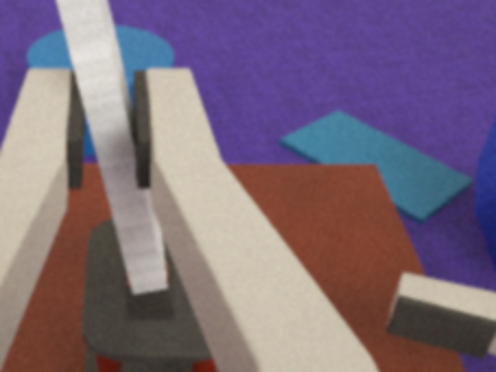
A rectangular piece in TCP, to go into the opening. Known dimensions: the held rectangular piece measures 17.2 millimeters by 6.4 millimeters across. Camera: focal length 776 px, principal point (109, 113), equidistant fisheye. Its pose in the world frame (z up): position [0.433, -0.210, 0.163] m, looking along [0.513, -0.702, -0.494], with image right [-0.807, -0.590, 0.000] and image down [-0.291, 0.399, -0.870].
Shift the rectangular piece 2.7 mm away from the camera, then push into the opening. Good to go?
Not yet. Swing the rectangular piece's rear end 13° right and 6° towards the camera, pivoting on its bottom. Then make that move, and push it straight in.
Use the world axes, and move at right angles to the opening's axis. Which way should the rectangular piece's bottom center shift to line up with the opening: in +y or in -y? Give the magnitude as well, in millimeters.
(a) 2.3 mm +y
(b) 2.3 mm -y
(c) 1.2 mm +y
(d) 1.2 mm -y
b
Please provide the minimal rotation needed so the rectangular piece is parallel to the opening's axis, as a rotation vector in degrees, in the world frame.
[2, -14, 0]
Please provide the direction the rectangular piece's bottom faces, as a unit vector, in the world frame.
[-0.24, -0.04, -0.97]
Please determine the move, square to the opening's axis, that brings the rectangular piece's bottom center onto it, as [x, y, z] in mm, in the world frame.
[1.3, -2.3, 0.0]
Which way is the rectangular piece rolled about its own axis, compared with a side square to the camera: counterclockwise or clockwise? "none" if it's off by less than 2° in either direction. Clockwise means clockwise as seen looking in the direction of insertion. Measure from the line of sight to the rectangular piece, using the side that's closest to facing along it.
Clockwise
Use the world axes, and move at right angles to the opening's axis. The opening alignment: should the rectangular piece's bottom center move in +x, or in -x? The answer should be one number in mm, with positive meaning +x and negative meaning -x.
1.3
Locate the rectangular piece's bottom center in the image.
(148, 265)
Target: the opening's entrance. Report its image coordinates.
(148, 284)
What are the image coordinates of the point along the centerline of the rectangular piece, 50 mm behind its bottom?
(89, 24)
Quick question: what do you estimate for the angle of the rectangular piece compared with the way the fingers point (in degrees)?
97°
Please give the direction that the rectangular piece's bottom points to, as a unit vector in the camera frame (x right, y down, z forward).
[0.22, 0.90, 0.38]
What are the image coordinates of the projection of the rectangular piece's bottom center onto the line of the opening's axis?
(149, 256)
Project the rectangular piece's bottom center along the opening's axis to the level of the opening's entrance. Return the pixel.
(147, 293)
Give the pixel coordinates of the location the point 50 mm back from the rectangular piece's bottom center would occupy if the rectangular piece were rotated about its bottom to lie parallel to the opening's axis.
(156, 29)
